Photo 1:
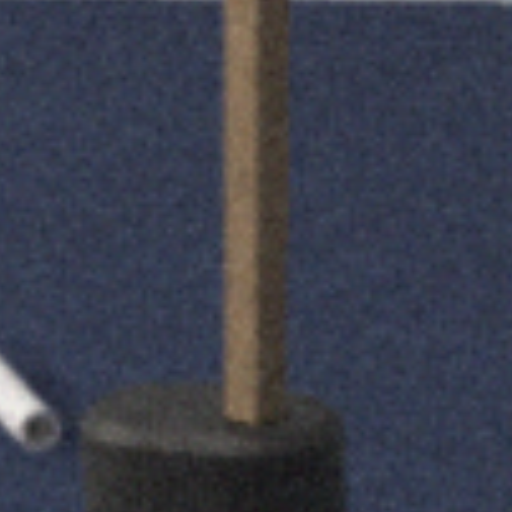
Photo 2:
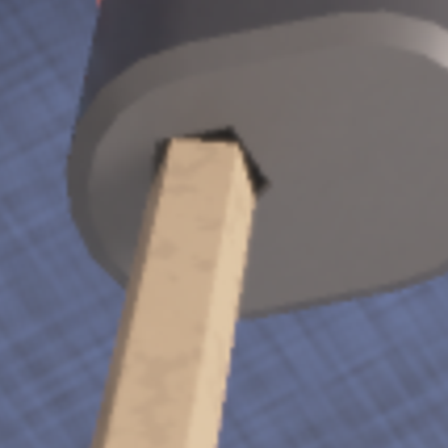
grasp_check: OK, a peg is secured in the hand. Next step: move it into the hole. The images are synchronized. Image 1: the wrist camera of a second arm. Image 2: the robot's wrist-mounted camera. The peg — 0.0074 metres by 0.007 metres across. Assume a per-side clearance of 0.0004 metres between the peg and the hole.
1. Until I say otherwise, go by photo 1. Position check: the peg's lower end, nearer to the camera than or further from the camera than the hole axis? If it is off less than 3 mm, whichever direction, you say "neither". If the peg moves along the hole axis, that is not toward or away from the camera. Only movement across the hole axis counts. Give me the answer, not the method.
neither
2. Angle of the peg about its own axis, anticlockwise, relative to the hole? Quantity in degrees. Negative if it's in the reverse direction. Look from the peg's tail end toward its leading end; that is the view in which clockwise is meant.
-17
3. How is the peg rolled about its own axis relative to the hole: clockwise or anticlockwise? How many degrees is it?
Clockwise, 17°
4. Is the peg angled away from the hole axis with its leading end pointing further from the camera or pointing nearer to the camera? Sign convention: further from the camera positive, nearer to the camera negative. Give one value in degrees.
1
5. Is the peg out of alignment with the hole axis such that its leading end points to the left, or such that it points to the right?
Left
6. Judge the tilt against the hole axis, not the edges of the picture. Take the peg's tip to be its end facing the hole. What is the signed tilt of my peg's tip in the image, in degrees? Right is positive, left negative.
-2°
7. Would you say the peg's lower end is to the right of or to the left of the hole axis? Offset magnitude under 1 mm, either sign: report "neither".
neither
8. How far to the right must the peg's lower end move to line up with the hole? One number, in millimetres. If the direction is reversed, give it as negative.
-0.1
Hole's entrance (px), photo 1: (254, 416)
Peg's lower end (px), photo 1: (255, 414)
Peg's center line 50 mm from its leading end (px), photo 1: (257, 6)
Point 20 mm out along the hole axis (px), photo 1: (248, 259)
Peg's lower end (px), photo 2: (202, 180)
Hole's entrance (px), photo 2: (205, 179)
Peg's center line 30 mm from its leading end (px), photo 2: (158, 414)
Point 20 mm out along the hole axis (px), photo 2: (190, 322)
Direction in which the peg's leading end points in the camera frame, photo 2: [-0.06, -0.40, 0.91]
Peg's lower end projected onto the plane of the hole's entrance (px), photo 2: (203, 178)
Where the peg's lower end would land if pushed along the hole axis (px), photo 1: (255, 416)
